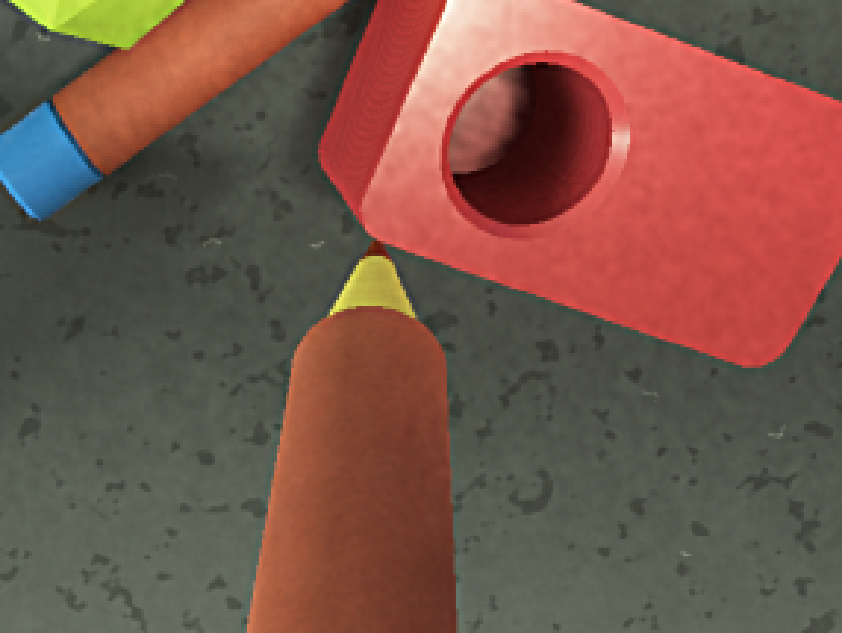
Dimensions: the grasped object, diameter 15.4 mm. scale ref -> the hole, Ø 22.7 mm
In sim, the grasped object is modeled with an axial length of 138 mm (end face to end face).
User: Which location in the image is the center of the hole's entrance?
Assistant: [534, 148]
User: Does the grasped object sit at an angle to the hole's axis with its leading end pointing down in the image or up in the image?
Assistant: up
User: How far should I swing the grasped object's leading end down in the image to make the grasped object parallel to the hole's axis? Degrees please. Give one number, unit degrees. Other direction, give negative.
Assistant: 8
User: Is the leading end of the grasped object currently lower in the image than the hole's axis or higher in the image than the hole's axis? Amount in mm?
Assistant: 7.1 mm lower
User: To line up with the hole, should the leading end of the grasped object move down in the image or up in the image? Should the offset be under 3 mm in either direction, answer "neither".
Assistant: up
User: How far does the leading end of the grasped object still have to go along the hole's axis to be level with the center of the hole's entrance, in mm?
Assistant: 25.3 mm
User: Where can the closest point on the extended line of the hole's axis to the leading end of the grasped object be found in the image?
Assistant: [597, 189]
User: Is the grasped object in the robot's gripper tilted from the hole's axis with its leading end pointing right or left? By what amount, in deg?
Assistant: 11° right
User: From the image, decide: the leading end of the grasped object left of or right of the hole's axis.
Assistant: left
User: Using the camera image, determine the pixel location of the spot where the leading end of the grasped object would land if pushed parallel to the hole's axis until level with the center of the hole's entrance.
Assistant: [343, 198]
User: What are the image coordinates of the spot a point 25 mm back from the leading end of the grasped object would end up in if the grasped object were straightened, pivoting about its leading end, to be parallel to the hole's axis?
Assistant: [421, 310]
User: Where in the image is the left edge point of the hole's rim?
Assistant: [452, 148]
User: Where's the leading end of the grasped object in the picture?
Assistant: [377, 246]
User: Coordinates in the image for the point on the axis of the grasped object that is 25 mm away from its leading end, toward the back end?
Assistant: [371, 337]
